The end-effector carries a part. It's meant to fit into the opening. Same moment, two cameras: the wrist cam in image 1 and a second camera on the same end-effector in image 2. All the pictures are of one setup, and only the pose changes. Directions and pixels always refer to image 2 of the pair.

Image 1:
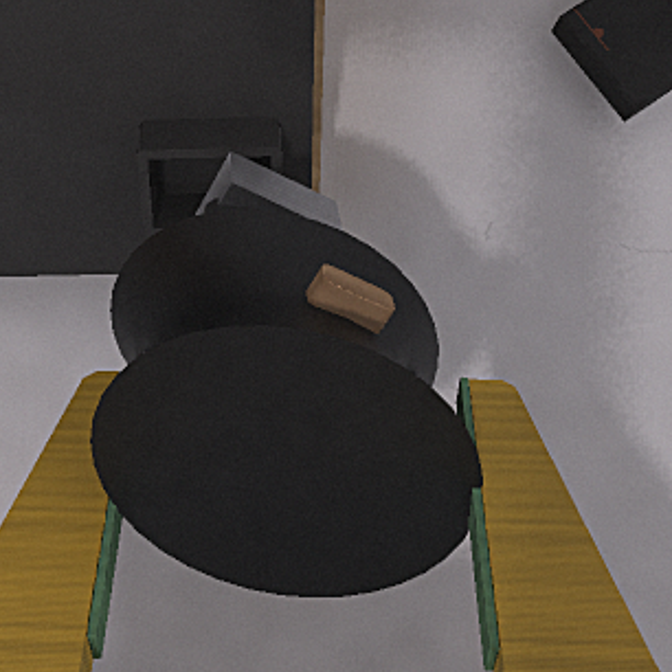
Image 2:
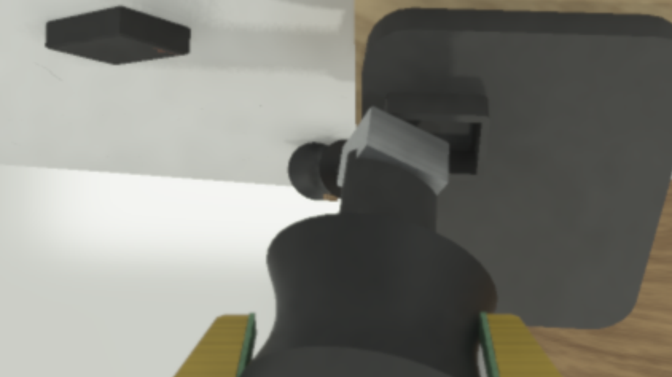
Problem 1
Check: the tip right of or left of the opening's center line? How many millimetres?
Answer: 8.5 mm left
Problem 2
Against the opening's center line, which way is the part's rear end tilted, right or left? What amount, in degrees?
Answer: 1° left

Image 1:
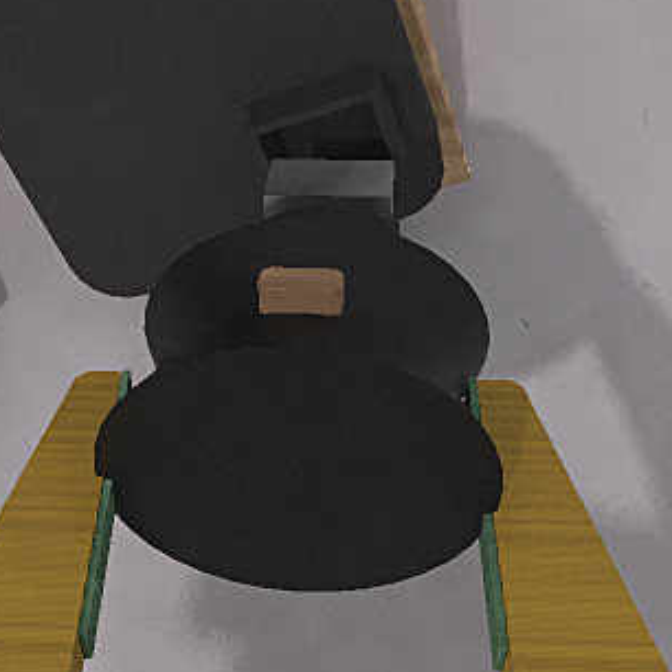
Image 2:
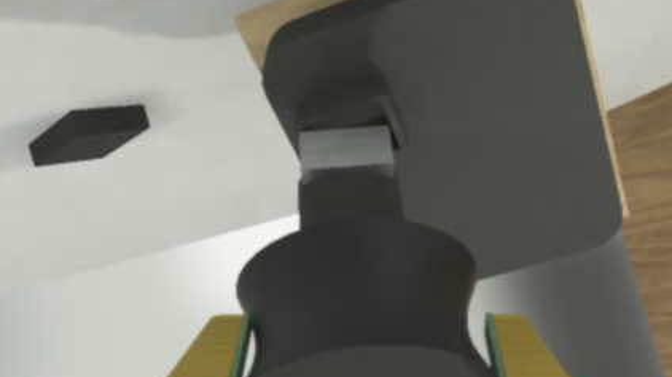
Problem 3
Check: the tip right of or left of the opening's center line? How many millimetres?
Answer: 1.2 mm left
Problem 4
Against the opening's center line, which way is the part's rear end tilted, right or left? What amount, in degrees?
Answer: 4° right

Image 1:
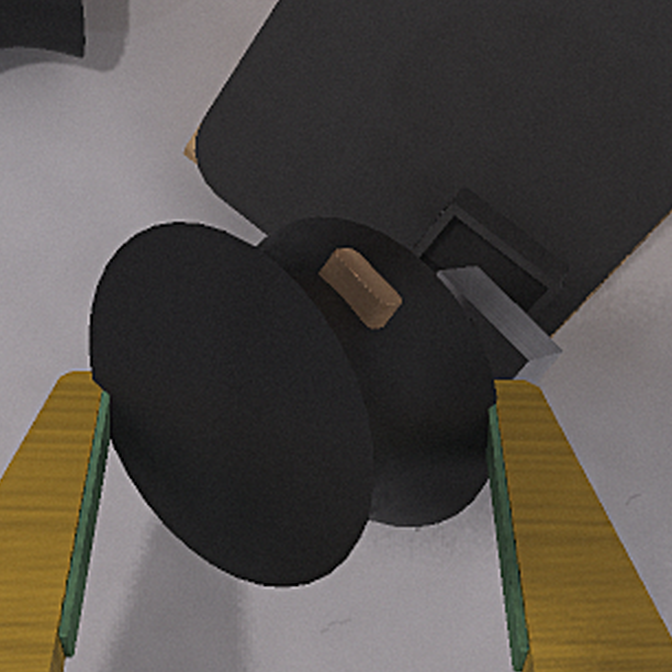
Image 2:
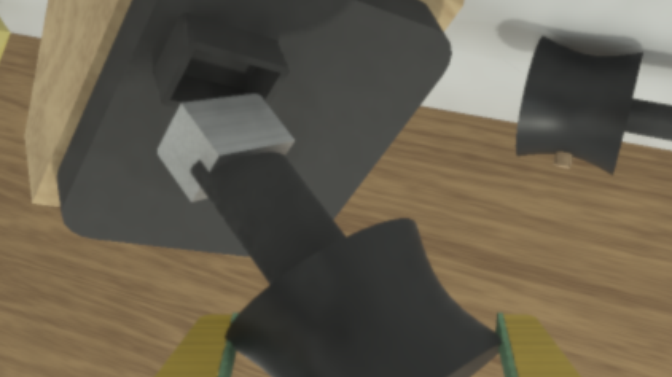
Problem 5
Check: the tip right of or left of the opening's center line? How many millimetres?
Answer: 5.6 mm left
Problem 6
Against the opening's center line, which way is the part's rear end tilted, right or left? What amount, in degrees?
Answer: 17° right
